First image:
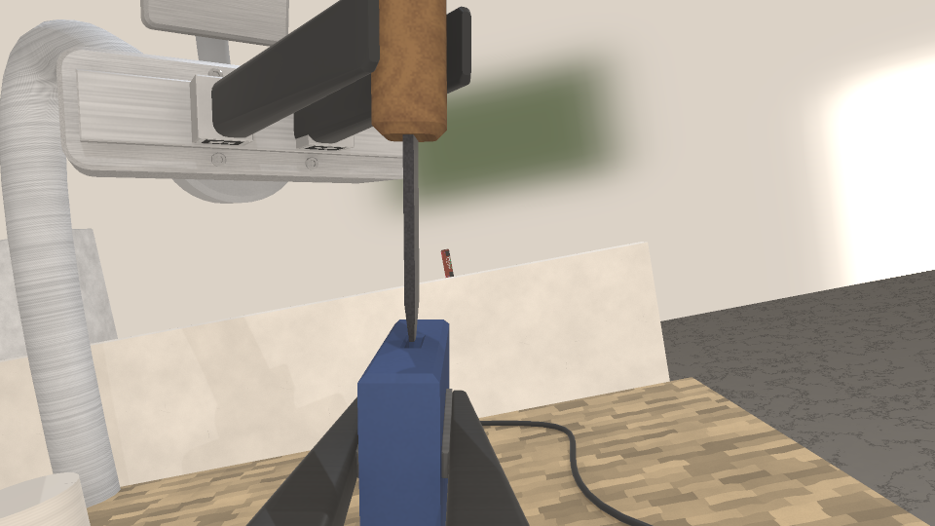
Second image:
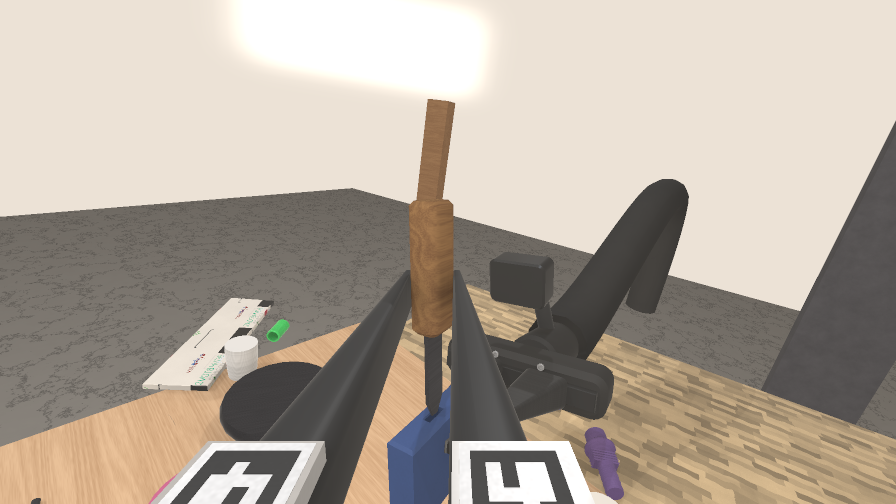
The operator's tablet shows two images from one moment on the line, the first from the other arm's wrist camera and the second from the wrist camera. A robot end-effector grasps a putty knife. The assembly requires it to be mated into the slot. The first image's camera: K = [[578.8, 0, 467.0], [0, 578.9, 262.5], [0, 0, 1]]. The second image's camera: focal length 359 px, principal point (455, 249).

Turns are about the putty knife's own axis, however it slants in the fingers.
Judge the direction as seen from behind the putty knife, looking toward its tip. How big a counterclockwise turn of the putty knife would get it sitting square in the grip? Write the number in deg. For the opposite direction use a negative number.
+32
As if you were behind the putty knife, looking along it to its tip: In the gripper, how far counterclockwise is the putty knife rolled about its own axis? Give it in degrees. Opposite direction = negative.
-32
